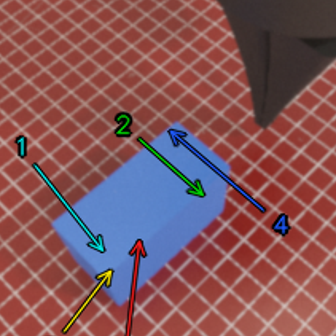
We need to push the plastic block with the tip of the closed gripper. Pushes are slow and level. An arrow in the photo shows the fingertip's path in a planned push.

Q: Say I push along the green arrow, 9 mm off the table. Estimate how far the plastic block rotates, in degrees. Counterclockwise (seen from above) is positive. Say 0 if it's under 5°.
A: -41
